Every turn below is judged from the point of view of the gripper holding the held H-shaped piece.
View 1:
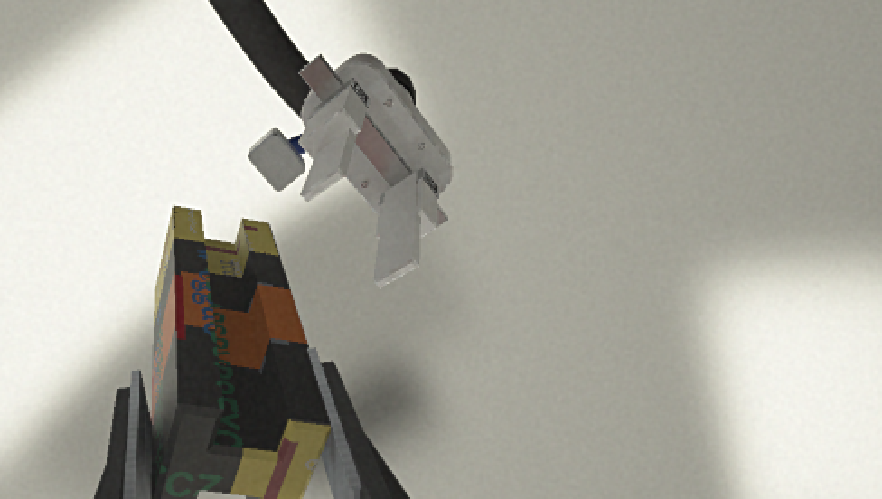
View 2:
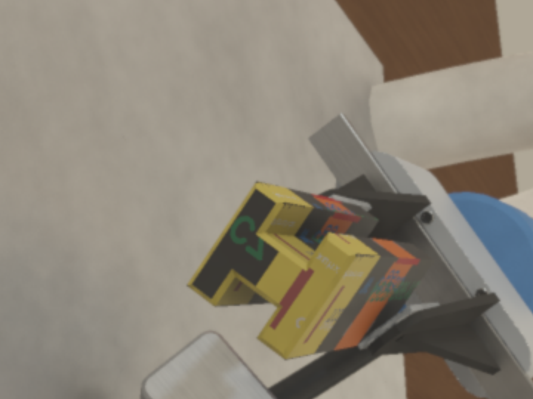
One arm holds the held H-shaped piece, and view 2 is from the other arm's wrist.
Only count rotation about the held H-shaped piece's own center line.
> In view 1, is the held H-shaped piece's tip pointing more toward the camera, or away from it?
away

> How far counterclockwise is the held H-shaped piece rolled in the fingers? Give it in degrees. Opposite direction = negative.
-19.2
